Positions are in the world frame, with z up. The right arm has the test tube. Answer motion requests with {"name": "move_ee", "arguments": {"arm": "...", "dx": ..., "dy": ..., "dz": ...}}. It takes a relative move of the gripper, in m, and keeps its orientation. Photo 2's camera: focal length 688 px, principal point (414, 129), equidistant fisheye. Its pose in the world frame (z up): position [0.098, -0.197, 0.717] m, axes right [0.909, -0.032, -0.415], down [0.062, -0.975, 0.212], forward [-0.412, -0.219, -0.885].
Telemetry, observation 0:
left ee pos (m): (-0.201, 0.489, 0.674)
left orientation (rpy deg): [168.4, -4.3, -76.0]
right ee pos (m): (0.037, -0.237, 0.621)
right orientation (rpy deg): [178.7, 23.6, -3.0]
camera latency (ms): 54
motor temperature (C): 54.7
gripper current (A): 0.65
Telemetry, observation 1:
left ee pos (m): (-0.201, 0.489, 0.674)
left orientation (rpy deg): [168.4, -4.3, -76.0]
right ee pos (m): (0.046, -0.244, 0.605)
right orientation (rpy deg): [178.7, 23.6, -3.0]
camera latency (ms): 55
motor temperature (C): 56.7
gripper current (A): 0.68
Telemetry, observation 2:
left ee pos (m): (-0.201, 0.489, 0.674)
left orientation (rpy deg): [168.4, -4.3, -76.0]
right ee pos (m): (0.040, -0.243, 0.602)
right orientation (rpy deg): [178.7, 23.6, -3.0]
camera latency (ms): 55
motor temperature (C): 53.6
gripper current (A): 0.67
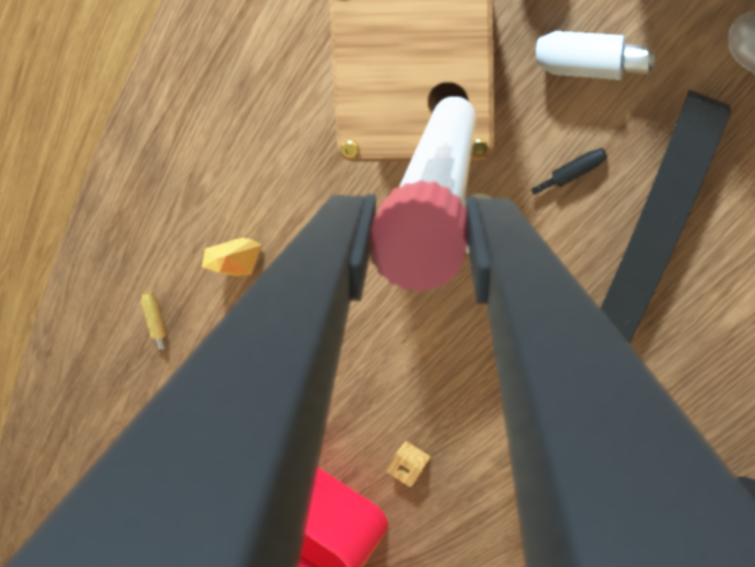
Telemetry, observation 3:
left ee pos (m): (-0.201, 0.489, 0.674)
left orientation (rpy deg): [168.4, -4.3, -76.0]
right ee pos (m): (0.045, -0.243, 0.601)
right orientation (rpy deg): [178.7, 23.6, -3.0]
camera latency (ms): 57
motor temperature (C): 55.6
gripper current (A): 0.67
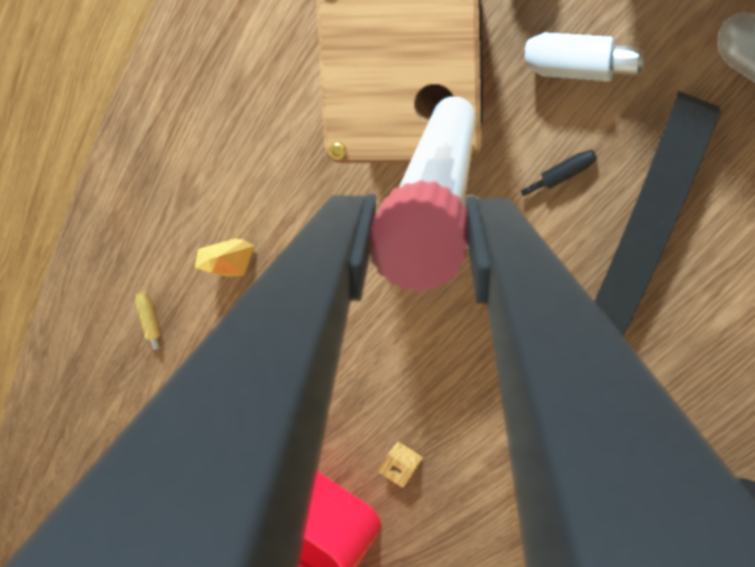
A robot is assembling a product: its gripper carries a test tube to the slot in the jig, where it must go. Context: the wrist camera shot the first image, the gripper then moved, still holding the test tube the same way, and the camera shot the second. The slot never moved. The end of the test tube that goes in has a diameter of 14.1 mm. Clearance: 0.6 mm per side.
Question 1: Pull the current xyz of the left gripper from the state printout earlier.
(-0.201, 0.489, 0.674)
